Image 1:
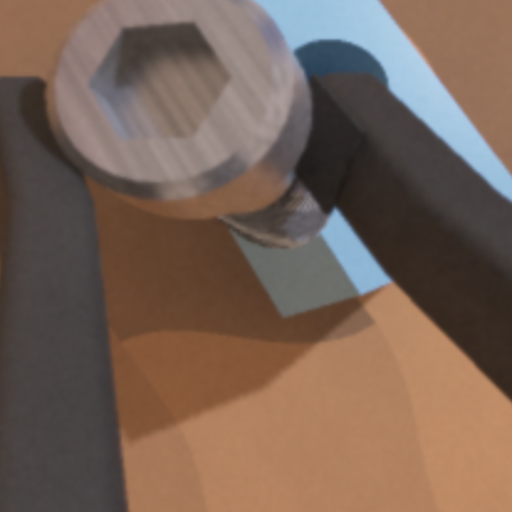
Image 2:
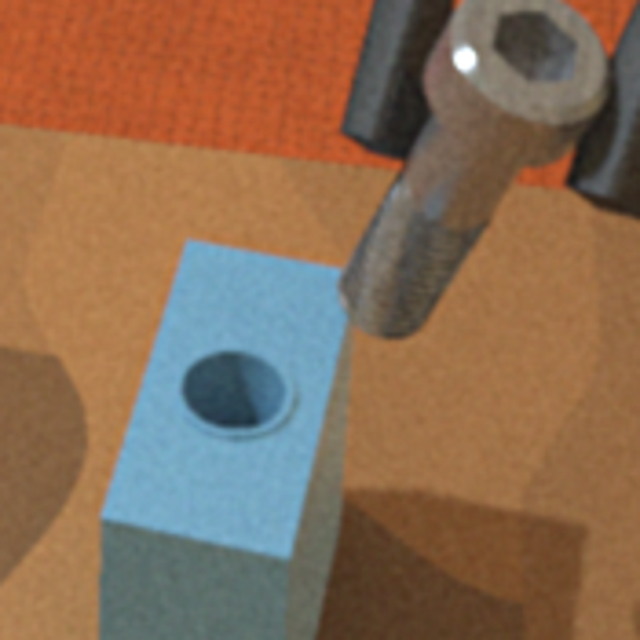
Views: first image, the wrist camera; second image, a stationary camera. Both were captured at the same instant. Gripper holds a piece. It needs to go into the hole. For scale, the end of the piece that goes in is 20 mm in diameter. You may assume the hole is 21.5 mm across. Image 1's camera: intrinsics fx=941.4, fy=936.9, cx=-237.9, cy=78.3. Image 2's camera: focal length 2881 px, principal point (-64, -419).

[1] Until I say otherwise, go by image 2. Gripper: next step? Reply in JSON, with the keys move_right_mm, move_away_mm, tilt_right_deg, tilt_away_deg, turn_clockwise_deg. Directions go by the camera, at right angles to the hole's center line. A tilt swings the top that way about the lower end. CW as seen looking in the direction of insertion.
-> {"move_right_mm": -28.8, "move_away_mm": -15.1, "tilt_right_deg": -15, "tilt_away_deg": 11, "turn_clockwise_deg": 0}
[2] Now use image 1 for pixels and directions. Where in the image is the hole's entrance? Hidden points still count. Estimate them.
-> (332, 84)
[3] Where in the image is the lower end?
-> (277, 201)
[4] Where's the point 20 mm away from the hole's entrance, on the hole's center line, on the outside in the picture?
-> (357, 56)
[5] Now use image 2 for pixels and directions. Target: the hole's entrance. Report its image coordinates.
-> (233, 390)
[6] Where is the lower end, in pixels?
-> (381, 299)
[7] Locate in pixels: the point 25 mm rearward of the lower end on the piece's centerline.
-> (421, 233)
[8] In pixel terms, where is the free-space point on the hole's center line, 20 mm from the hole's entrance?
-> (237, 319)
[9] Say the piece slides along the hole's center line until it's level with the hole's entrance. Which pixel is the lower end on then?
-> (378, 349)
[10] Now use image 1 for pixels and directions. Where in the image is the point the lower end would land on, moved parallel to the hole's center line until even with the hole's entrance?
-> (264, 213)
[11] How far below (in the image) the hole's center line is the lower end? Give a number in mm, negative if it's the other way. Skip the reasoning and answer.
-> 27.4
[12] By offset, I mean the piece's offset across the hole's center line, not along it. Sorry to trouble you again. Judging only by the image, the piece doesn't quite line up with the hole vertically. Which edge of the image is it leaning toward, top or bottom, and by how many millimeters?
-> Bottom, 27.4 mm
